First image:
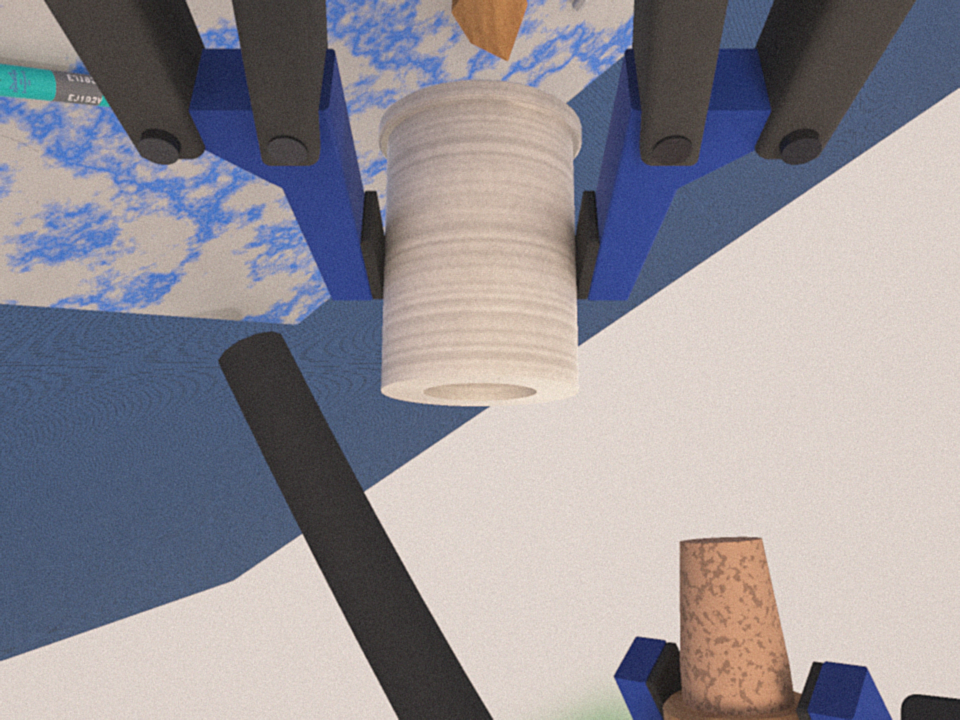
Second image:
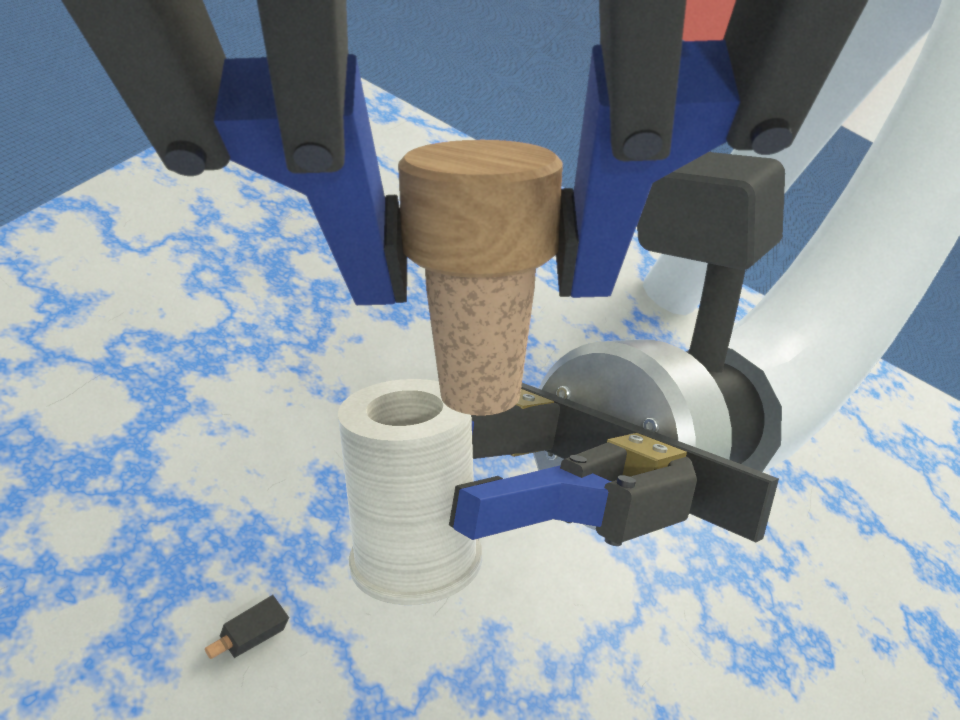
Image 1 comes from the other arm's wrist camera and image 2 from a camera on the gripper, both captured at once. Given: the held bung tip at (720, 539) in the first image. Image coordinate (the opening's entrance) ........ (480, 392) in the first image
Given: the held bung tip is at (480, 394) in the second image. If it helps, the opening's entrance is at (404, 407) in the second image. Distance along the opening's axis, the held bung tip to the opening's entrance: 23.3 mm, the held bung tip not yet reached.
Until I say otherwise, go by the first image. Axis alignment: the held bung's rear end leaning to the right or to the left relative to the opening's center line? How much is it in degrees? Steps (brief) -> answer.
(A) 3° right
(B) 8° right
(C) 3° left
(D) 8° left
Tip at (720, 539)
20 mm back along its center line: (733, 660)
If it were straight, that would be at (727, 661)
The difference has a component of 7.0 px to the right
At about 6.13 px/mm, that's 7.0 / 6.13 = 1.1 mm
Its rear end leans asin(1.1 / 20) = 3° that way, so its tip points to the left
Final answer: A
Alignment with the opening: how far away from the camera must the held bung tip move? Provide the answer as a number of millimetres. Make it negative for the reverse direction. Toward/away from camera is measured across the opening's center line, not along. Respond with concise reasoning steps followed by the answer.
The first image: tip at (720, 539), opening at (480, 392)
The second image: tip at (480, 394), opening at (404, 407)
Let g be the gap along the axis, d the offset away from the first image's camera, and s the offset to the right in the first image
s ≈ 38.6 mm
In the first image it looks 25.6 mm out along the axis: 0.99 g + 0.15 d - 0.02 s = 25.6
In the second image it looks 13.3 mm across the axis (right is positive): -0.67 d + 0.74 s = 13.3
Solving: g = 23.2 mm, d = 22.8 mm
Final answer: -22.8
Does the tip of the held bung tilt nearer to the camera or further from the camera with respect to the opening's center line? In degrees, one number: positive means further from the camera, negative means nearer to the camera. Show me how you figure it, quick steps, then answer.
If it were straight, the held bung would be seen about 92° from end-on
It's seen about 94° from end-on
Its rear end leans 94 - 92 = 2° further from the camera, so its tip points nearer to the camera
Final answer: -2
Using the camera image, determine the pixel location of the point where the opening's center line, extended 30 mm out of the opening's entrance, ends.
(480, 588)
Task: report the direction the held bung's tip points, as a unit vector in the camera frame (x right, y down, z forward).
[-0.06, -0.98, 0.17]
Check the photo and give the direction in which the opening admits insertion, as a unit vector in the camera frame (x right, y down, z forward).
[0.00, -0.98, 0.20]
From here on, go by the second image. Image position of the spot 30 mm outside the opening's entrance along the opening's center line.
(395, 286)
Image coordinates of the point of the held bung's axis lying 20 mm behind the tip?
(480, 288)
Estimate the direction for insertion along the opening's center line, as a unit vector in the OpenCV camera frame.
[0.03, 0.91, 0.41]
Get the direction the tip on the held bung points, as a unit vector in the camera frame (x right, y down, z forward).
[0.00, 0.89, 0.46]
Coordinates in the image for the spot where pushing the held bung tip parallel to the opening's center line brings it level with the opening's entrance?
(483, 506)
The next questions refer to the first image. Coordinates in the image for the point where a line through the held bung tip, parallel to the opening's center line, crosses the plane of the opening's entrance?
(712, 407)
